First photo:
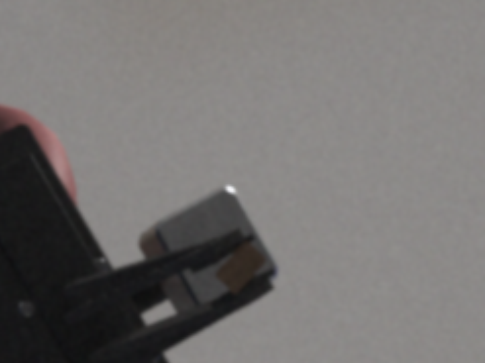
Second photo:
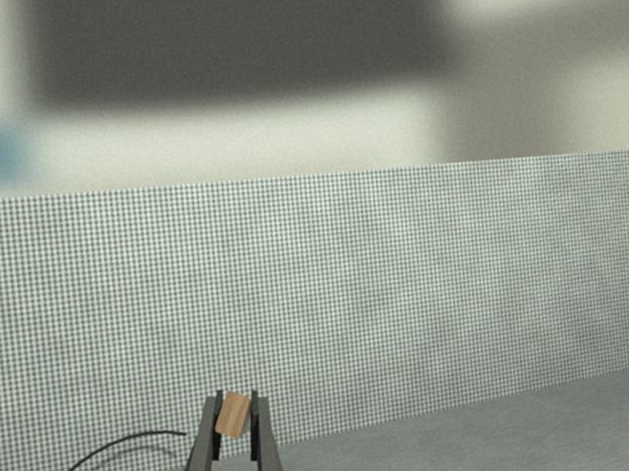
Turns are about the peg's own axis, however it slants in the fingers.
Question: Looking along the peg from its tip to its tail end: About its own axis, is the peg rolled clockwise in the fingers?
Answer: No
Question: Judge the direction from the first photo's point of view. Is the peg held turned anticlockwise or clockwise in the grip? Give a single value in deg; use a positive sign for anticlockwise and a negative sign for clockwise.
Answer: 17
